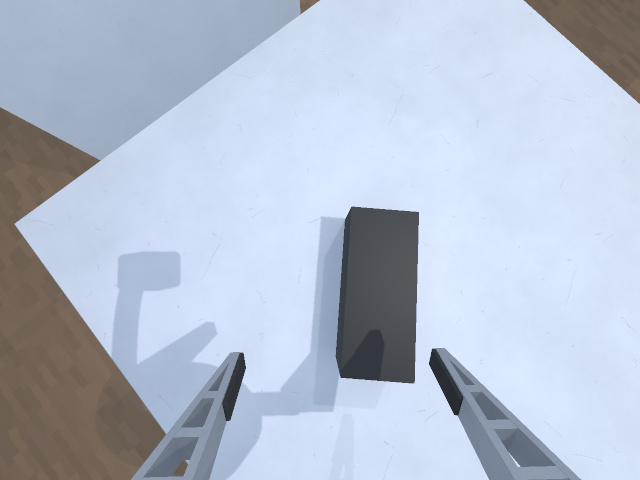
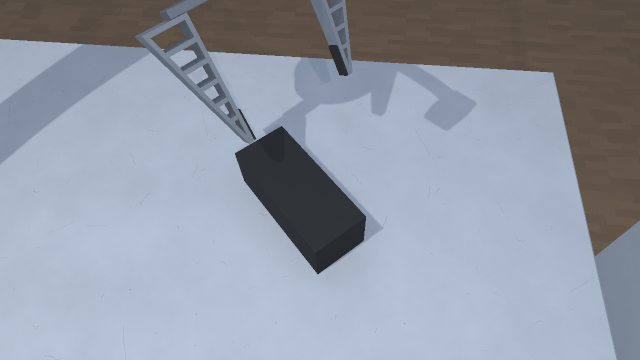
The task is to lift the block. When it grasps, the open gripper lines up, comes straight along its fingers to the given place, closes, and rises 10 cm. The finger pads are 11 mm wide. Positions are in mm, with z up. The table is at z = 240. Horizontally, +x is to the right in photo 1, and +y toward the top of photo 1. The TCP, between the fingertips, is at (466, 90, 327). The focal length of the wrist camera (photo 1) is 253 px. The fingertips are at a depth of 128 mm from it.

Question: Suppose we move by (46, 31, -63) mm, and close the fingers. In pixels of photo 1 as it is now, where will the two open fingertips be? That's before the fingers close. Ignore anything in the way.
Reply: (330, 290) and (451, 288)

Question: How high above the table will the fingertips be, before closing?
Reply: 25 mm

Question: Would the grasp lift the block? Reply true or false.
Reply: true

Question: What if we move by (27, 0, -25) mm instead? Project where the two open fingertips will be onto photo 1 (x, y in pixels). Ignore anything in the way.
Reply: (302, 346) and (456, 343)

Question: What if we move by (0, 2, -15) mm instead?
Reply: (252, 347) and (418, 344)

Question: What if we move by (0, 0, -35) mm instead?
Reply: (260, 341) and (405, 338)
